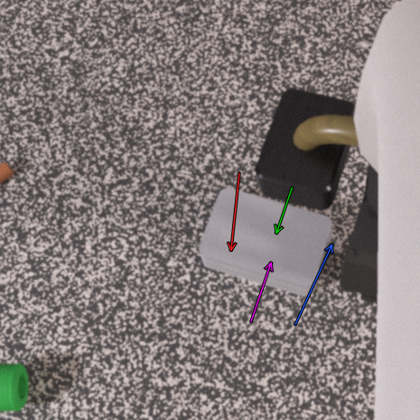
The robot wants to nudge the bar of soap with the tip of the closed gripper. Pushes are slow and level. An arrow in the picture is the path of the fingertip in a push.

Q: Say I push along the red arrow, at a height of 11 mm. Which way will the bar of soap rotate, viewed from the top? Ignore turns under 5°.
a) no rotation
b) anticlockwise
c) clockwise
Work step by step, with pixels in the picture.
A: The push goes from (239, 173) to (231, 250).
In the picture, it goes mostly down.
The center of mass is at (266, 242).
The push's line passes left of the center of mass.
Pushing down, left of the center of mass, turns it counterclockwise.
Answer: b
